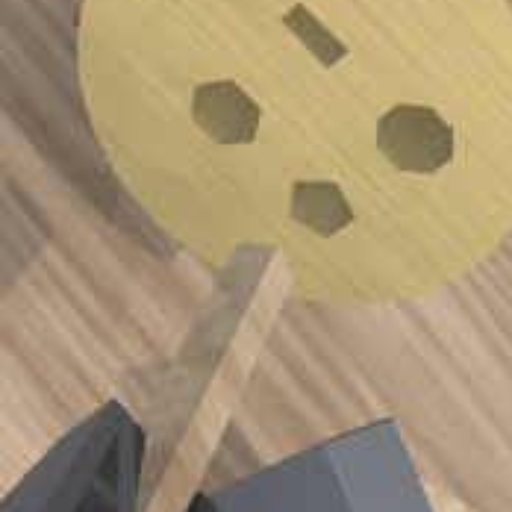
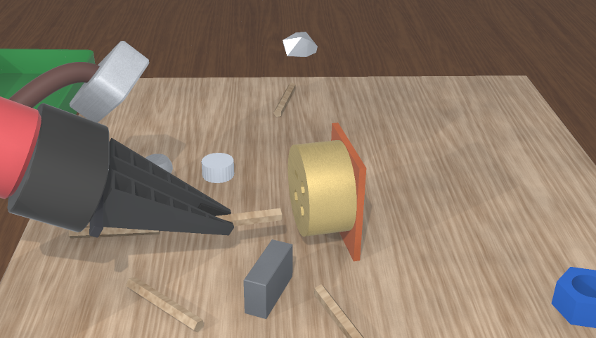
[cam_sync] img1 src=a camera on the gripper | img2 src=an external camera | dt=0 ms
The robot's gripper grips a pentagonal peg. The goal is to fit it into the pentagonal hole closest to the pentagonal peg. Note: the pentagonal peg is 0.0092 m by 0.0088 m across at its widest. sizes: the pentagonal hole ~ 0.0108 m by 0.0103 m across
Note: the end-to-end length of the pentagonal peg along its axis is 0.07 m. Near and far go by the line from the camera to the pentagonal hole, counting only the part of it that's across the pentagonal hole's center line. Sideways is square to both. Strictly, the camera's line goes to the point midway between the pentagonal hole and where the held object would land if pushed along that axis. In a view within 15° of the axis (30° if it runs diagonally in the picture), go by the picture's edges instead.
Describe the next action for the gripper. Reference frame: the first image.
Tilt the pentagonal peg's back end 2° left, pivoting on its tip. Roll it 6° counterclockwise, as seen from its back end. Move the pentagonal peg 0.0032 m right and 0.0013 m closer to the camera. Then guide it straight in.
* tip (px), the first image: (261, 265)
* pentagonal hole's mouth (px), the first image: (320, 207)
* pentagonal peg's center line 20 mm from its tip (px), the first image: (212, 363)
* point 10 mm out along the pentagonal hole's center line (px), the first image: (298, 246)
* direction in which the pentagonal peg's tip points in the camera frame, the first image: [0.32, -0.58, 0.75]
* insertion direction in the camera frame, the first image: [0.37, -0.57, 0.73]
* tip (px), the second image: (280, 214)
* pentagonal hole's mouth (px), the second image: (302, 210)
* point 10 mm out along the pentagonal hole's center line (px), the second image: (289, 212)
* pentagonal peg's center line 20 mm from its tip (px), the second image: (254, 217)
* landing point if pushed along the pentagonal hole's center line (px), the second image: (301, 211)
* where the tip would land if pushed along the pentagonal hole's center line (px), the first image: (298, 202)
